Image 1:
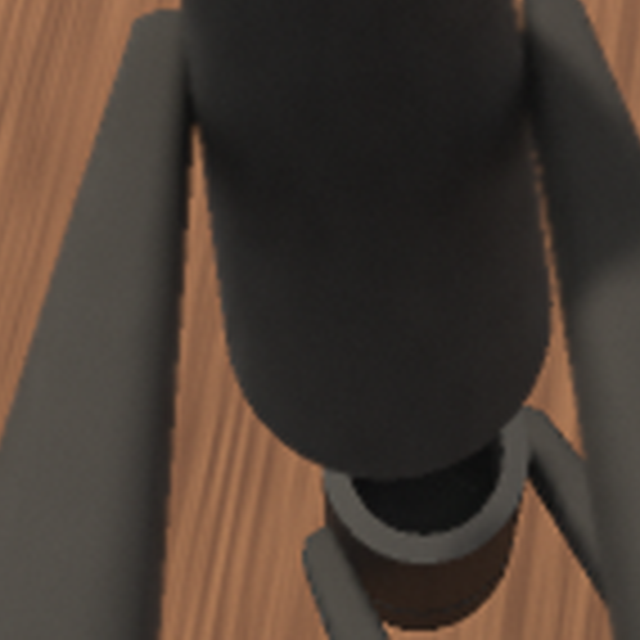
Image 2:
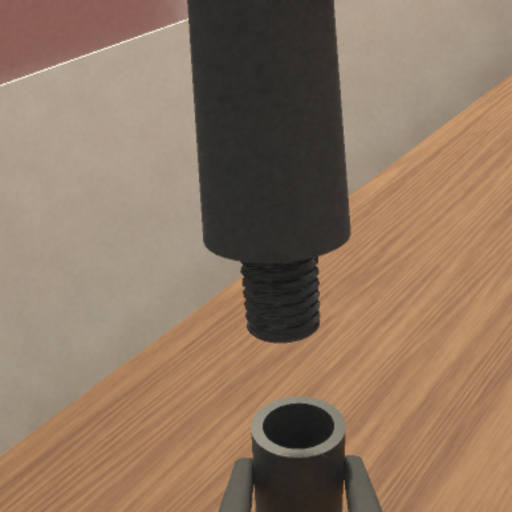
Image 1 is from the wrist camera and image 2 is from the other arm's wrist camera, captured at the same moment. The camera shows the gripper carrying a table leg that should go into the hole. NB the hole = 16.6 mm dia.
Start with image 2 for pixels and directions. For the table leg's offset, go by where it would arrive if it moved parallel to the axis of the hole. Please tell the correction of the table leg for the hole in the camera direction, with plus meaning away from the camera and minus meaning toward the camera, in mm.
-1.0 mm
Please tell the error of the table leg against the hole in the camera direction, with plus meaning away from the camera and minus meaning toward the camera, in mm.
+1.0 mm
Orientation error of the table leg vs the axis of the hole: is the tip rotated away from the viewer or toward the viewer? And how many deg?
toward, 1°
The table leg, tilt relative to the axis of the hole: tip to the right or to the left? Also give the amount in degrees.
right, 3°
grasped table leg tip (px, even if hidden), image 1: [398, 379]
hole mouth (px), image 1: [425, 451]
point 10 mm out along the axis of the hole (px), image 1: [426, 422]
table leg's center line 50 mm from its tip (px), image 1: [372, 178]
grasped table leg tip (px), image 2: [283, 325]
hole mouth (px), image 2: [298, 425]
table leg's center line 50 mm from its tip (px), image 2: [266, 74]
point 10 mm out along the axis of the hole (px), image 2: [298, 389]
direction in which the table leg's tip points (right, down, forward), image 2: [0.03, 0.88, 0.48]
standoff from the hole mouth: 26.1 mm
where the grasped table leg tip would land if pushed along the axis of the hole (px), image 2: [285, 422]
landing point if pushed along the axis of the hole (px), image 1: [396, 457]
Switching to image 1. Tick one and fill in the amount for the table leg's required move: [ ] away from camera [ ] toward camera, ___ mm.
Away from camera, 0.7 mm
